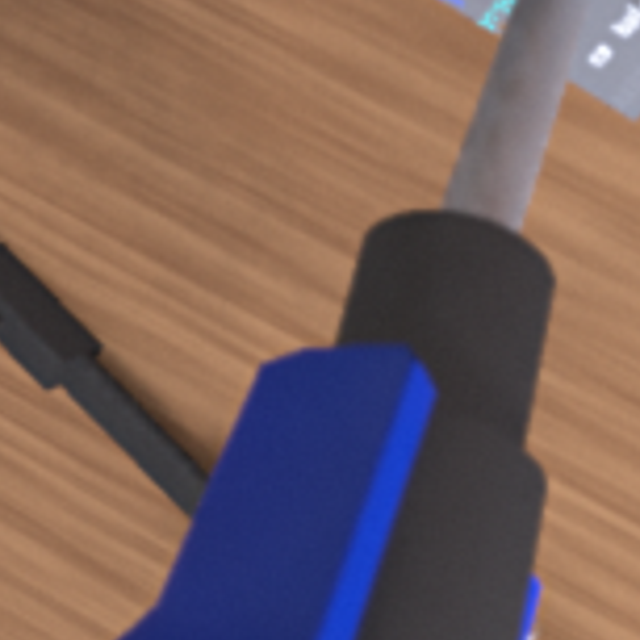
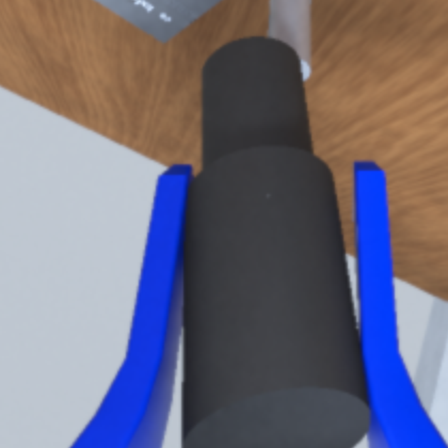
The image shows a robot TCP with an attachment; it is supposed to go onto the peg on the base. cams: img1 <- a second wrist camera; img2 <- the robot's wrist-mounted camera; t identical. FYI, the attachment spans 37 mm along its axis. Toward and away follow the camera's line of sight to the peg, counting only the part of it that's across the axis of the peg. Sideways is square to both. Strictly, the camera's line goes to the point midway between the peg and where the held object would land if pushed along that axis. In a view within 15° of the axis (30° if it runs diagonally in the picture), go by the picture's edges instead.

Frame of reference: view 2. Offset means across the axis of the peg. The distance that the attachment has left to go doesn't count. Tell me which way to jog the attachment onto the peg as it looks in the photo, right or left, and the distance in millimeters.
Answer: Right, 5 millimeters
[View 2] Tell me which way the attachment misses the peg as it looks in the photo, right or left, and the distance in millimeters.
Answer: Left, 5 millimeters
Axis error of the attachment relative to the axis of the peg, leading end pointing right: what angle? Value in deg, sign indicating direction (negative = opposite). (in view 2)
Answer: -8
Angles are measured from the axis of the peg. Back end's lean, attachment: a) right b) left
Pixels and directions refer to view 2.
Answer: a
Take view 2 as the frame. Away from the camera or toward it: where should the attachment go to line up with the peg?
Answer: Away from it
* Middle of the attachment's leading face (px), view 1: (460, 265)
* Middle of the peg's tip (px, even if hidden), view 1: (454, 295)
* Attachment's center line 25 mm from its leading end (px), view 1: (382, 604)
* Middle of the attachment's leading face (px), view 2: (251, 70)
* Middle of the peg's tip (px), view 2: (287, 71)
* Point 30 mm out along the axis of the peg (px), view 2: (276, 341)
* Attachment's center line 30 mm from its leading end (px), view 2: (271, 343)
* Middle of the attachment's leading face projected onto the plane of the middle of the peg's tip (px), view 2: (252, 59)
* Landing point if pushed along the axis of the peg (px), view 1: (466, 248)
